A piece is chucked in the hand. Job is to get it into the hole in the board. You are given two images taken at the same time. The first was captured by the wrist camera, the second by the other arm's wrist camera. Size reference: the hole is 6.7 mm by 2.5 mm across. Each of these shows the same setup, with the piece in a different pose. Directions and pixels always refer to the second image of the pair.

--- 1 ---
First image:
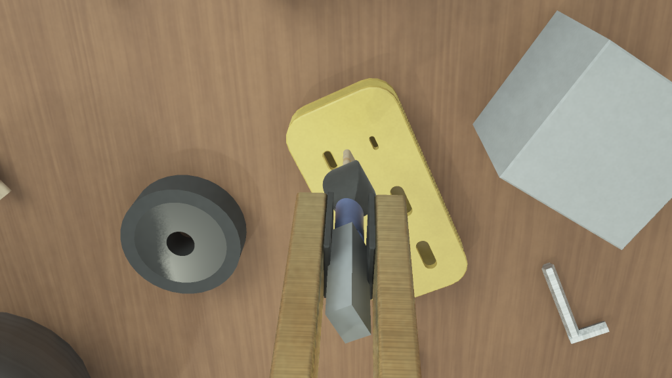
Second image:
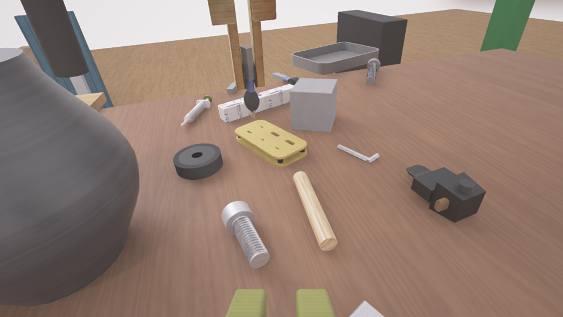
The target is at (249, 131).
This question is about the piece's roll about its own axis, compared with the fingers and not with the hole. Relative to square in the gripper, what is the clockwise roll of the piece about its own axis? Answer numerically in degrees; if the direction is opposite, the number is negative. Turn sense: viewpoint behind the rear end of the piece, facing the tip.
-27
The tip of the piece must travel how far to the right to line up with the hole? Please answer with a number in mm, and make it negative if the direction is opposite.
-5.5
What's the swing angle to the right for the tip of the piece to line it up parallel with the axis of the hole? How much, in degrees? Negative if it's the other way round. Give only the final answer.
1
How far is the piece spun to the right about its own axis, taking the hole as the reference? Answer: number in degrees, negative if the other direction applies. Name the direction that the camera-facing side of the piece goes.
1
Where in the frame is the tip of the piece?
(253, 117)
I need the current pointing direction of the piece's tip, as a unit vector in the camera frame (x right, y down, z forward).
[0.02, 0.76, 0.65]

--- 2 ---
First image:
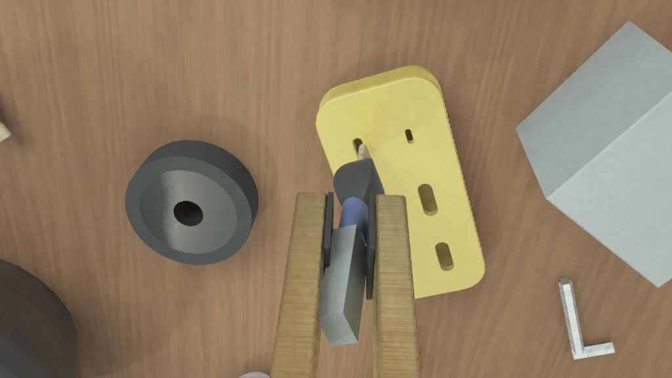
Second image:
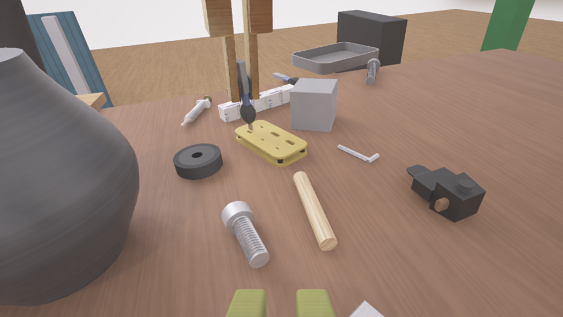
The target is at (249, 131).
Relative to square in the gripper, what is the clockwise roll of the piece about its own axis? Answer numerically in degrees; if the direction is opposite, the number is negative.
-21
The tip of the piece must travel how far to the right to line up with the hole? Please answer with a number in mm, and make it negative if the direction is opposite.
-1.6
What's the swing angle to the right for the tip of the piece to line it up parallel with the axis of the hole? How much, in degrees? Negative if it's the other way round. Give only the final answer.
-2
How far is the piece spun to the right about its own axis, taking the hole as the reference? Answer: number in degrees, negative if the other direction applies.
2
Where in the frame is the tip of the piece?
(250, 129)
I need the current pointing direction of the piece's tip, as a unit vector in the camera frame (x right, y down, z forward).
[0.07, 0.76, 0.65]

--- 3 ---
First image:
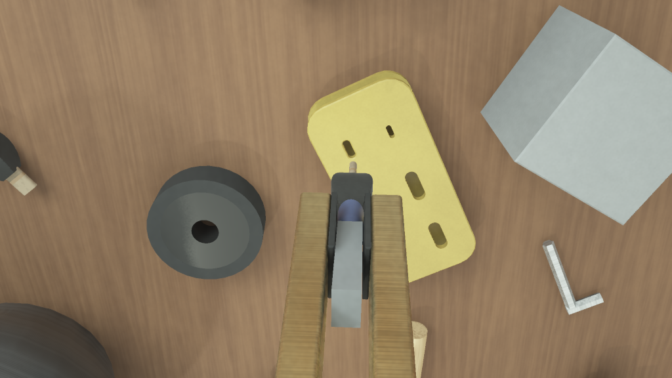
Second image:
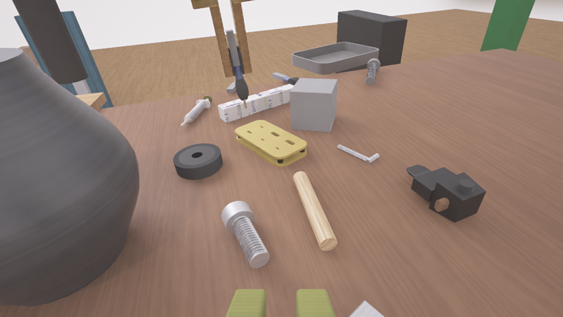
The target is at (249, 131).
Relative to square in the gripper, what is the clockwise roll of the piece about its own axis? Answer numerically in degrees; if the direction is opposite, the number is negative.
0
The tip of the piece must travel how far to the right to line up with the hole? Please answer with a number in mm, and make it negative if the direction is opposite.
0.2
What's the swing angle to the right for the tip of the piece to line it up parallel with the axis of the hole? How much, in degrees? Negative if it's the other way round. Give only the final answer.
-4
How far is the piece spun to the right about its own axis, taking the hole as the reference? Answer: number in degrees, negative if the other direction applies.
-26
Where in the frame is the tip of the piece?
(245, 107)
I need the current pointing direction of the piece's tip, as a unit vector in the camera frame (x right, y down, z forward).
[0.13, 0.82, 0.55]

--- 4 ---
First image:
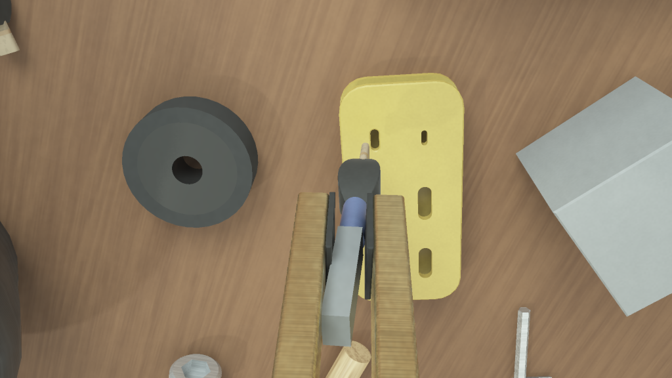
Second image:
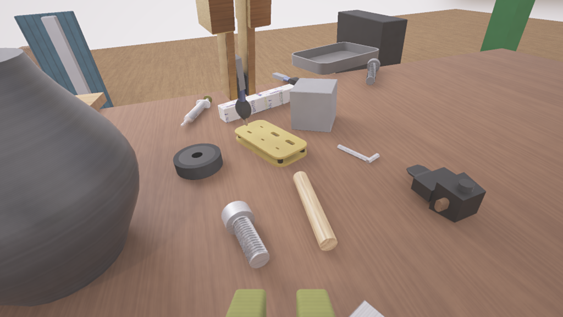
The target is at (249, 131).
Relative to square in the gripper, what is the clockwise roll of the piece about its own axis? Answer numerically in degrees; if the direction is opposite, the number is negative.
-3
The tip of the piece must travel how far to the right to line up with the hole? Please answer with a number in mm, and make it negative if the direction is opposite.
2.5
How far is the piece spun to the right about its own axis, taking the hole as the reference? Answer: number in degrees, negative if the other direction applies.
-2
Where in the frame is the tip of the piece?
(245, 124)
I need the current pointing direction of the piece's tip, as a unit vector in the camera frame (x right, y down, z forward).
[0.02, 0.69, 0.73]

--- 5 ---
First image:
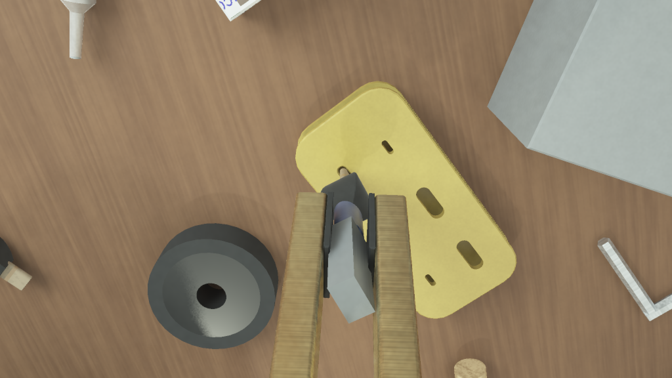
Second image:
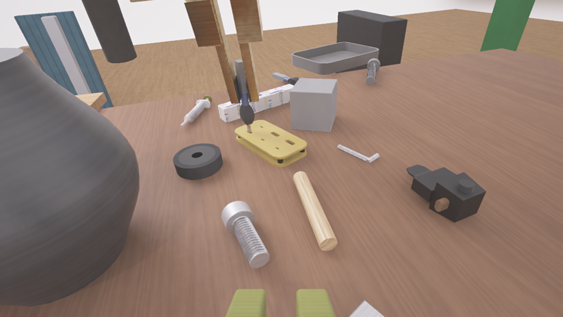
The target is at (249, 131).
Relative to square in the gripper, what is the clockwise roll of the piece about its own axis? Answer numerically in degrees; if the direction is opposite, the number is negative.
-29
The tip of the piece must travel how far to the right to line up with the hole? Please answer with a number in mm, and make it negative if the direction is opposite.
0.0
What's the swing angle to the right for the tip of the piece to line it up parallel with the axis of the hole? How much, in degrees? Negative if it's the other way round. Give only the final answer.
0
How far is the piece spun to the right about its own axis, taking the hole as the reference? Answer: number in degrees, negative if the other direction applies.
-9
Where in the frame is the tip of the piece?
(249, 131)
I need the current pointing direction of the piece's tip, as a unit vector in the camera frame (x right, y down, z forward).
[0.06, 0.82, 0.57]
